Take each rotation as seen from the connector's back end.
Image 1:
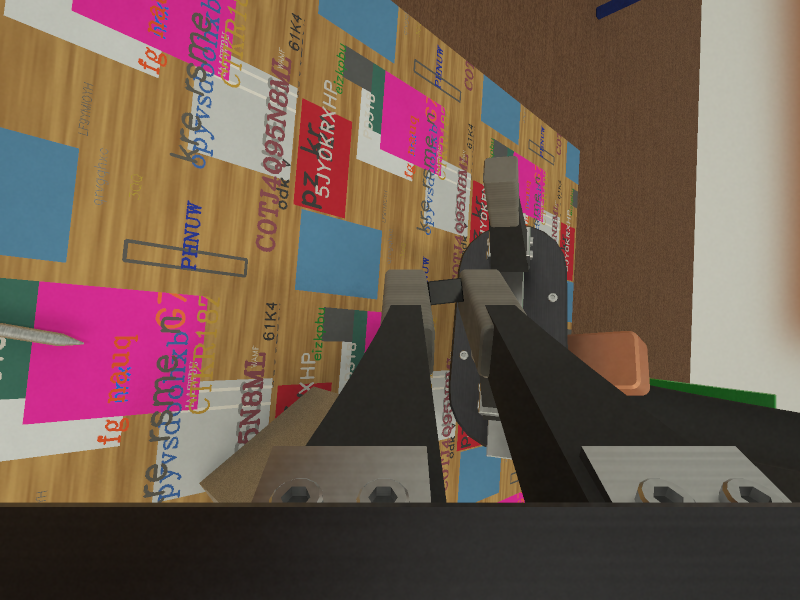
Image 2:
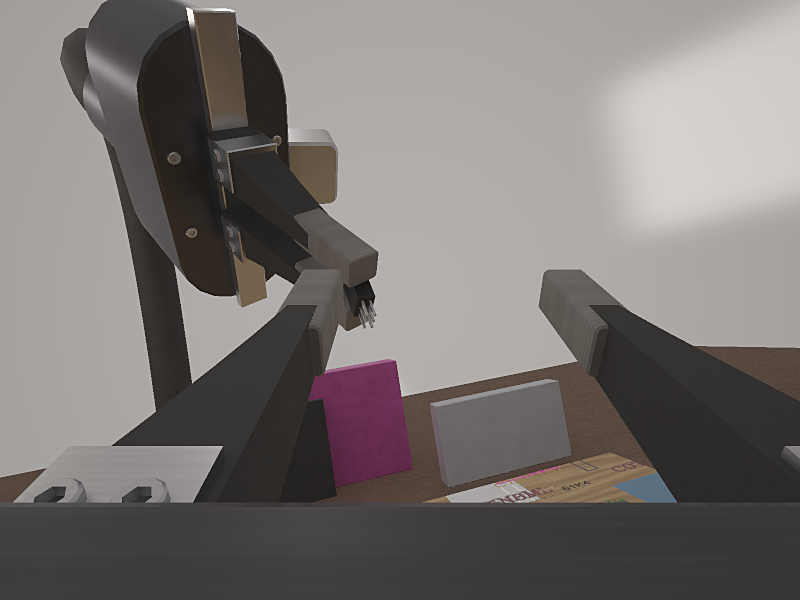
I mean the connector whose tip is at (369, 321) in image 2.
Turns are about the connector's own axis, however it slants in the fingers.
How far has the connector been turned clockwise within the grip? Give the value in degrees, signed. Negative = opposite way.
-6
